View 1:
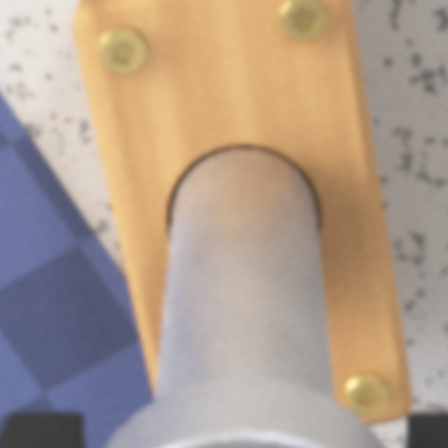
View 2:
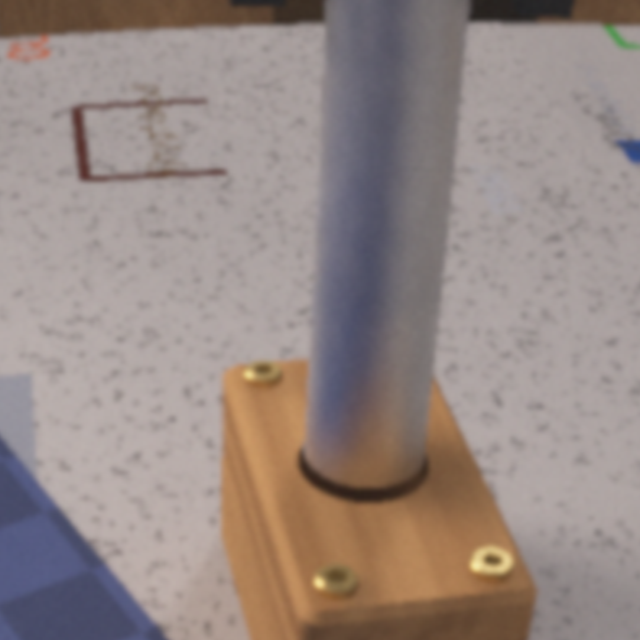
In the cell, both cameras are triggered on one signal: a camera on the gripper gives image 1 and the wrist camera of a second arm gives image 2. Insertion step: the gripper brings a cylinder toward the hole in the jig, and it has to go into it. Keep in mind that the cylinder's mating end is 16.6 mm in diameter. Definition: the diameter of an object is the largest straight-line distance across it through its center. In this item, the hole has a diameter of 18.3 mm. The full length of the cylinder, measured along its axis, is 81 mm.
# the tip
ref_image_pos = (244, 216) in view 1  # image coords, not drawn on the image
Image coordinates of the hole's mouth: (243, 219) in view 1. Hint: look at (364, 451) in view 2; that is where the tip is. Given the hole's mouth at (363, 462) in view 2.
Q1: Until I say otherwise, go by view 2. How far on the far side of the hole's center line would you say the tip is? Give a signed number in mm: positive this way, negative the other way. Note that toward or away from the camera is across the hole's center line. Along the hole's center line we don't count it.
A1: +0.8
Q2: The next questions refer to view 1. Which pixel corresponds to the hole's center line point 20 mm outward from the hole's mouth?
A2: (243, 283)
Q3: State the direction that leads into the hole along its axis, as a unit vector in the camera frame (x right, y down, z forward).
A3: [0.00, -0.43, 0.90]
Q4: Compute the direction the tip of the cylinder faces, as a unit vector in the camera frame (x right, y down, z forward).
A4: [0.00, -0.43, 0.90]
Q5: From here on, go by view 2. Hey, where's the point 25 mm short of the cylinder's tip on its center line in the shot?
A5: (376, 295)
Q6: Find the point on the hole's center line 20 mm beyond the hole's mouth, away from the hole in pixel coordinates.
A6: (372, 340)
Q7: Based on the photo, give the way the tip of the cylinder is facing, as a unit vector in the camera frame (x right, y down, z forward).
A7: [0.00, 0.71, 0.71]
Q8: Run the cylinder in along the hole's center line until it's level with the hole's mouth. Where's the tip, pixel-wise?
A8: (363, 458)
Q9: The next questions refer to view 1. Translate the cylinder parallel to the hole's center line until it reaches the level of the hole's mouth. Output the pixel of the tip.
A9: (244, 212)
